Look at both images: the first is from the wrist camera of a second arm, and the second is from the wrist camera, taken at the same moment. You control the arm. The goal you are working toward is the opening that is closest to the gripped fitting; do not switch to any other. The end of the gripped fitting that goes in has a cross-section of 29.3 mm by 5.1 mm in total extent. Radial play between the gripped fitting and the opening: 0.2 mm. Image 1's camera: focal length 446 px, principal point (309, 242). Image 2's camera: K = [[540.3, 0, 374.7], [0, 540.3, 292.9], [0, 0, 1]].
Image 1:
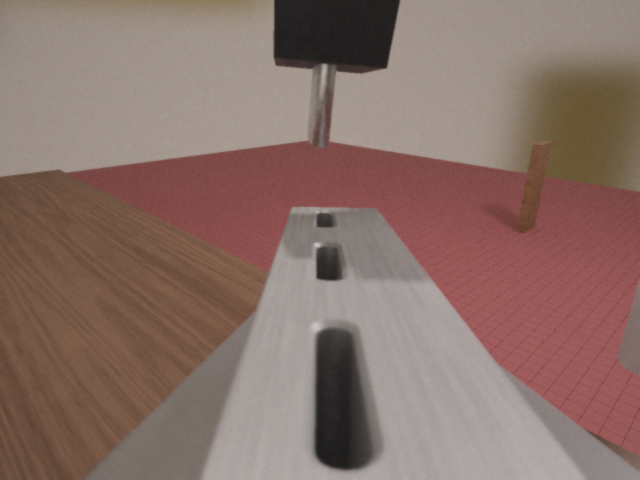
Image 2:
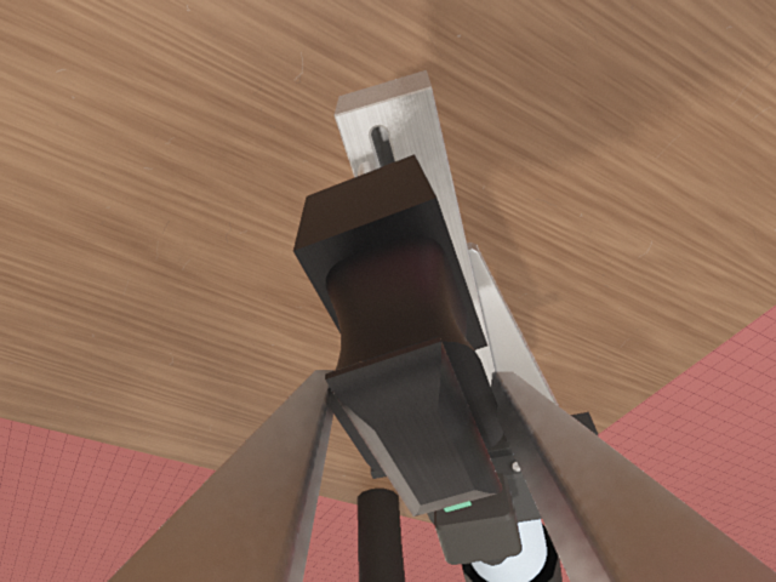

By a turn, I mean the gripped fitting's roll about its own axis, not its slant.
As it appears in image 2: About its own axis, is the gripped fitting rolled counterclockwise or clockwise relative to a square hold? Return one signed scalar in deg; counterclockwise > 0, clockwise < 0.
20.9

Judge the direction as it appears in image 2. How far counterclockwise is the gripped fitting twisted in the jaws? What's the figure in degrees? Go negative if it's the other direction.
20.9
